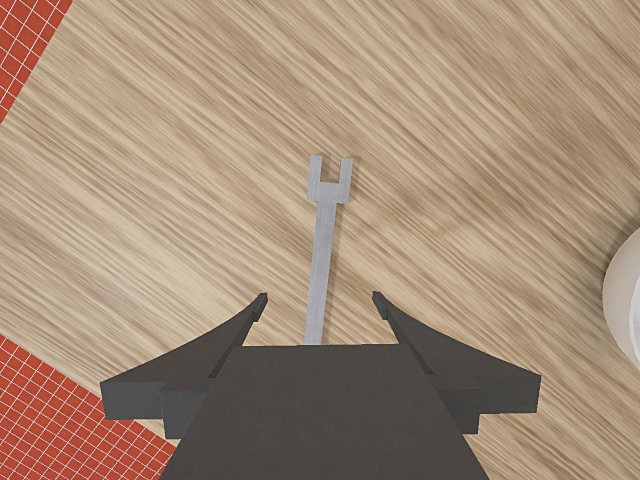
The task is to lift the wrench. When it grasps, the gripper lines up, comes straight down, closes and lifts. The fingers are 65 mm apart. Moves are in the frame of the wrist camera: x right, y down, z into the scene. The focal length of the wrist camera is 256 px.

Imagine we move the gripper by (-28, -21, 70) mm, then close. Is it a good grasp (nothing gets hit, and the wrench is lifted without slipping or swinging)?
No

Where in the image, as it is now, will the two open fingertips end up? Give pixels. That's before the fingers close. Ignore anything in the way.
(252, 256) and (325, 255)

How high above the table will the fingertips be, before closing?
3 mm
